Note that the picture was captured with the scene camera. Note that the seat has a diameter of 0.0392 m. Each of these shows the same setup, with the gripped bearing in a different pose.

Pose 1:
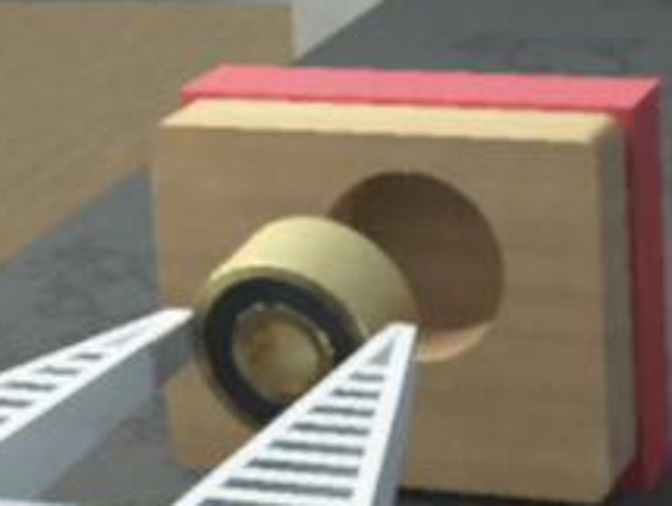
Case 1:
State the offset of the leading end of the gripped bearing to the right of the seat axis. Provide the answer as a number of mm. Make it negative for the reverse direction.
-6.1
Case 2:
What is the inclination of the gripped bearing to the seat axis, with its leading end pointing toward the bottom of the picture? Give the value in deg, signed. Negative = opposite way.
-10
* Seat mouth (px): [410, 266]
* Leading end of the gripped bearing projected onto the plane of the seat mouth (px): [381, 263]

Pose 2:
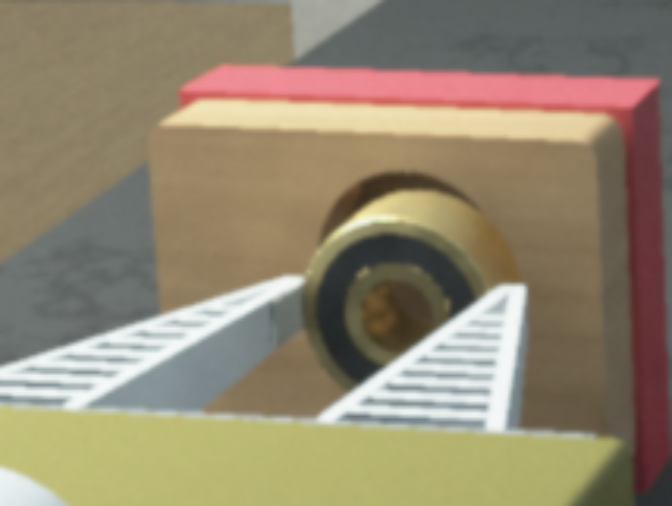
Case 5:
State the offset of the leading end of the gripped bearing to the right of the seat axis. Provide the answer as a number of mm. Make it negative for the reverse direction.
7.0
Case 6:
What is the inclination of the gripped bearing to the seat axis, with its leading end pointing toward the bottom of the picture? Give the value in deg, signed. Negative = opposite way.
0
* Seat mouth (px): [410, 266]
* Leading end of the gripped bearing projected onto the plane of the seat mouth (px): [443, 271]

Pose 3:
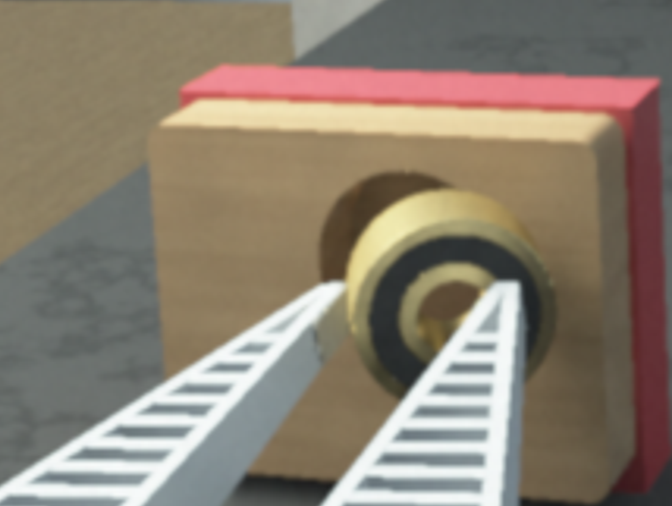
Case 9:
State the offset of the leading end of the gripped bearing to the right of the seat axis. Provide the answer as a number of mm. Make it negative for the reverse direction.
10.4
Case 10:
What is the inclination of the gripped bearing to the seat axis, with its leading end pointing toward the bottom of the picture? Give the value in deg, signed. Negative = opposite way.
0
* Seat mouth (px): [410, 266]
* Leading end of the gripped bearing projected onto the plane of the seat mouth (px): [460, 272]

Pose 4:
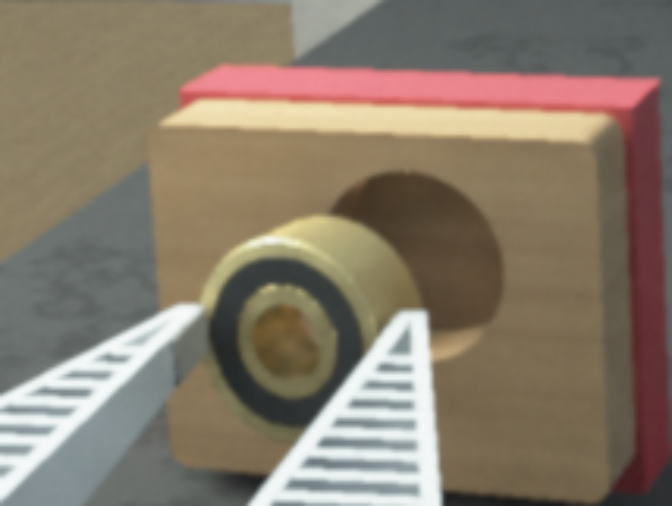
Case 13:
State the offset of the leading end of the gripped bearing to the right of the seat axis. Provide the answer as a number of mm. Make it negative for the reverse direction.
-5.4
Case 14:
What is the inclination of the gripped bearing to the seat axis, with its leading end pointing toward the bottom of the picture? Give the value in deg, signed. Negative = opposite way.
2
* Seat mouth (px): [410, 266]
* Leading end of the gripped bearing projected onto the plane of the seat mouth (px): [384, 273]

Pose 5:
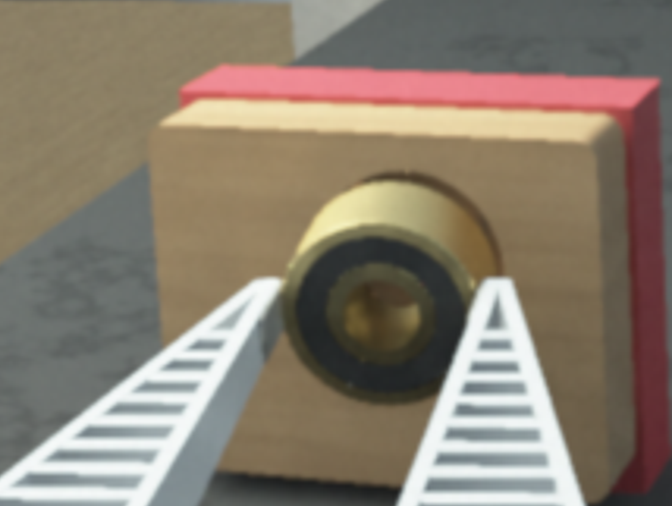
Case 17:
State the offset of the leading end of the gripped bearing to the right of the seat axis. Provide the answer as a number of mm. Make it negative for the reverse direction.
1.6
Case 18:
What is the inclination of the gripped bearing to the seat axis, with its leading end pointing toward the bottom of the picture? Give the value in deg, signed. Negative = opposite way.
-7
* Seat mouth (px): [410, 266]
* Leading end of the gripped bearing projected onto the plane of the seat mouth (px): [417, 257]

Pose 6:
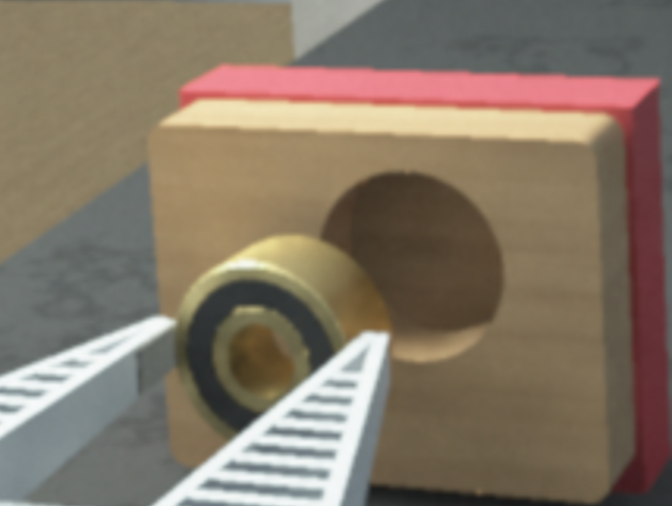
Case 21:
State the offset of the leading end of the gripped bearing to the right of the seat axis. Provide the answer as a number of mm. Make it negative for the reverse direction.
-17.3
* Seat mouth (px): [410, 266]
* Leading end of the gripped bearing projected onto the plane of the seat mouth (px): [329, 308]
